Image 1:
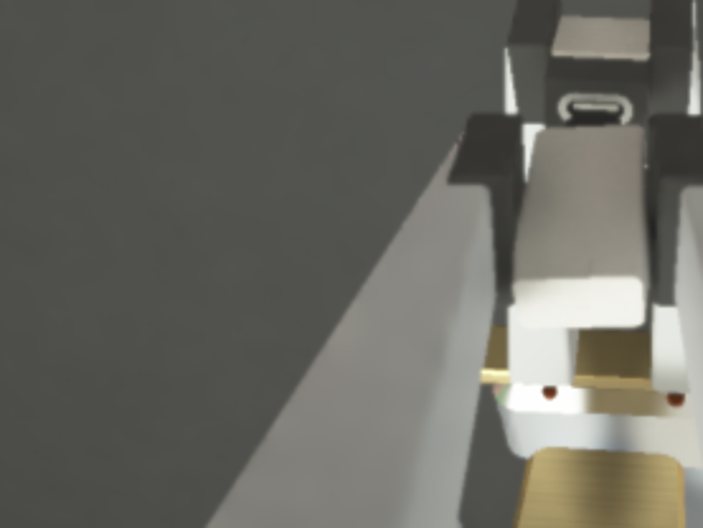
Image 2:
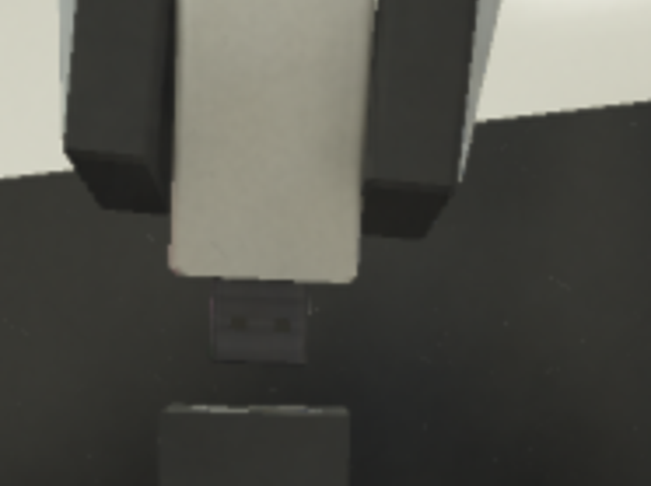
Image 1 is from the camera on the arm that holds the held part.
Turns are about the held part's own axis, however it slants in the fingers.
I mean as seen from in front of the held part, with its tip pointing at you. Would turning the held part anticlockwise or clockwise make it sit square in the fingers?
anticlockwise
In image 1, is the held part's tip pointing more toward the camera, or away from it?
away
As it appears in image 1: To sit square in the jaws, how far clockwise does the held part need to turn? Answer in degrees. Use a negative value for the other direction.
+5
